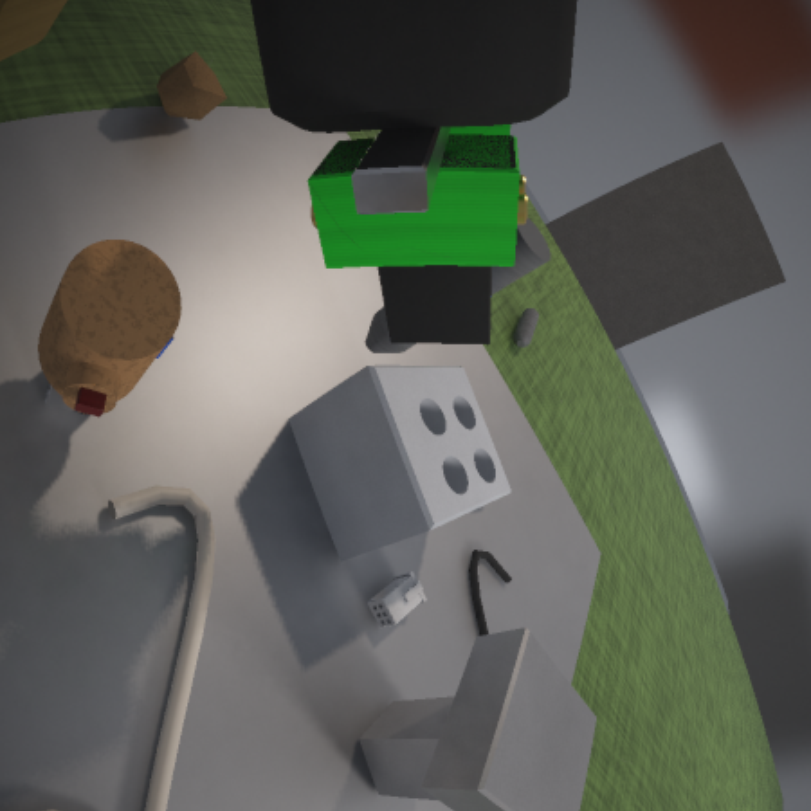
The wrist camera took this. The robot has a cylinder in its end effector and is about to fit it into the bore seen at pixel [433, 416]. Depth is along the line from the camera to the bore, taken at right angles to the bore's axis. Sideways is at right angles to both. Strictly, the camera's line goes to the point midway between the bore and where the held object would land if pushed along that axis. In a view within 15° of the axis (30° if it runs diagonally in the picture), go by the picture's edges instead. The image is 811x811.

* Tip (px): (372, 345)
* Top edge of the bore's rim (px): (423, 399)
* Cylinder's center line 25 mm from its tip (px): (435, 300)
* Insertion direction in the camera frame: [-0.80, 0.28, 0.53]
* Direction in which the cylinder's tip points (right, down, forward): [-0.75, 0.27, 0.60]
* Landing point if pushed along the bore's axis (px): (348, 361)
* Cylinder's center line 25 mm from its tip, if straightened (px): (440, 302)
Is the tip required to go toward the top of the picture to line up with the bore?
No
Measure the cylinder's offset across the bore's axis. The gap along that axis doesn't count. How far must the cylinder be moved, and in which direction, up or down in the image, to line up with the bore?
28.7 mm down
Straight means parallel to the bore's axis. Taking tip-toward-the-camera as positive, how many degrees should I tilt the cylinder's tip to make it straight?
5.0 degrees
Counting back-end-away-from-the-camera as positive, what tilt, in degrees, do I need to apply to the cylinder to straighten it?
5.0 degrees
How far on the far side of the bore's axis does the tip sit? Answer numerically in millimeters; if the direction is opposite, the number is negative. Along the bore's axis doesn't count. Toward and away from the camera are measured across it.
-25.8
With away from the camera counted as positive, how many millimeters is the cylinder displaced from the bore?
-25.8 mm
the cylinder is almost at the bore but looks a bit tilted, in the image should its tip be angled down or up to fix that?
its tip should be angled up.
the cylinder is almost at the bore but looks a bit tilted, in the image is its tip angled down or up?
its tip is angled down.
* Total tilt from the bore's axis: 5.4 degrees
